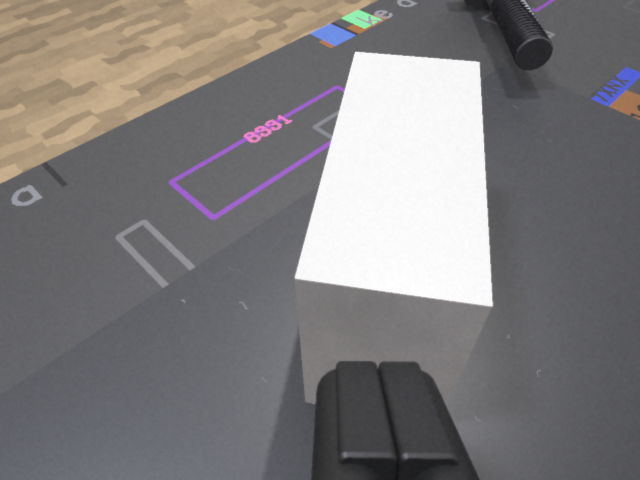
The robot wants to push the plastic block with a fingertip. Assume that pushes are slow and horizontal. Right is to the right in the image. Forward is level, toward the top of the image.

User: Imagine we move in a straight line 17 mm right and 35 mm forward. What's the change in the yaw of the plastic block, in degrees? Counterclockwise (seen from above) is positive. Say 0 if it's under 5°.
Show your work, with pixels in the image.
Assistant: The push goes from (376, 410) to (433, 276).
In the image, it goes mostly up.
The center of mass is at (394, 228). Projected to the push's height, it's at (402, 177).
The push's line passes right of the center of mass.
Pushing up, right of the center of mass, turns it counterclockwise.
Answer: 10
